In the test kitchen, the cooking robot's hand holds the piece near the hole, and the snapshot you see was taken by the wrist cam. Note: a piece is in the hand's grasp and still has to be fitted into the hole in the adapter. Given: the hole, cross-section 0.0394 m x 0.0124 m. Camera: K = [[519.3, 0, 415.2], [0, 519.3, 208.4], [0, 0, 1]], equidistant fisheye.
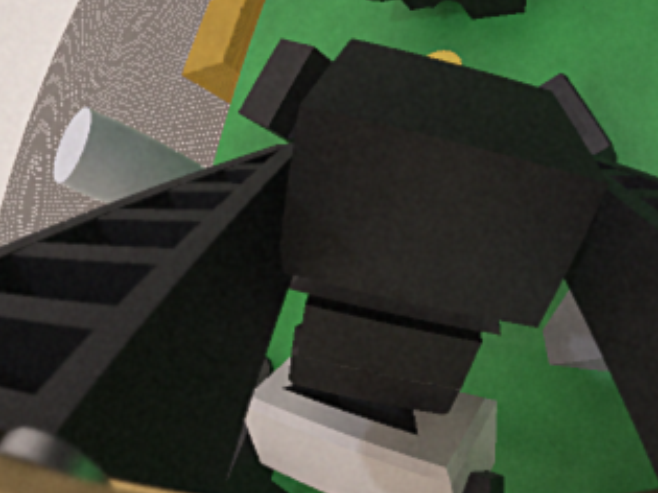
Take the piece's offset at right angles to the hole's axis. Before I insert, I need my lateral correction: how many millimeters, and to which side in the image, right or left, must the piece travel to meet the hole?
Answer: 3.5 mm, left
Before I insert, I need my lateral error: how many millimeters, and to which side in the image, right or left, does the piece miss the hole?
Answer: 3.5 mm, right
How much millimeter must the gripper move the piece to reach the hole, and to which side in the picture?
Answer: 3.5 mm to the left
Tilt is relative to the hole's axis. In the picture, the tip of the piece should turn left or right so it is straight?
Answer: right
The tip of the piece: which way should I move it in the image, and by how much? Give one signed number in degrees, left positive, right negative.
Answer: -16°
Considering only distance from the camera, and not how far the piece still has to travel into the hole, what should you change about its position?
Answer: Move it farther from the camera
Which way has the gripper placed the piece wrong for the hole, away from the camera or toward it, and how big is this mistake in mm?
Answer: Toward the camera, 3.9 mm.
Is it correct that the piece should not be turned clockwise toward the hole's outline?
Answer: No
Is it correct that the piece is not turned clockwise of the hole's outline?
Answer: Yes
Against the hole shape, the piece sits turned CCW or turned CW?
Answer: CCW
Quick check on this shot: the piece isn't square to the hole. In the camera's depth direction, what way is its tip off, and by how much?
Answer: Away from the camera, 13°
